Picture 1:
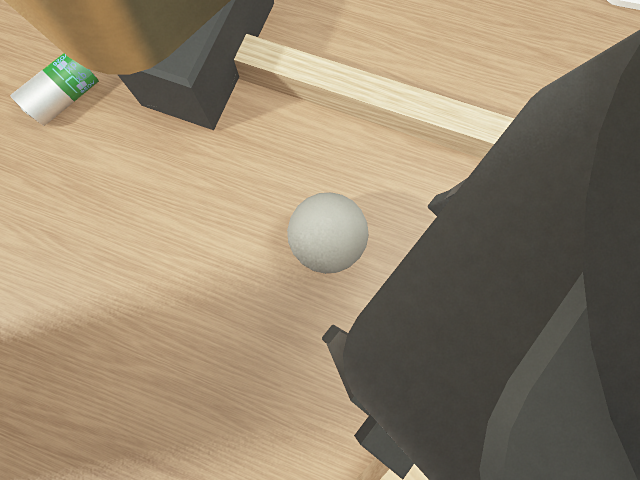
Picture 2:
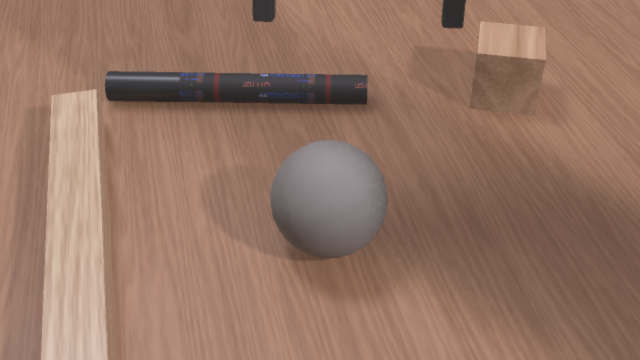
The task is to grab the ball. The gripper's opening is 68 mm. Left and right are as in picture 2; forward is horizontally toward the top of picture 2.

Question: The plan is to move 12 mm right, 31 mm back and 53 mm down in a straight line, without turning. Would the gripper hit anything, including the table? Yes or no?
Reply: Yes
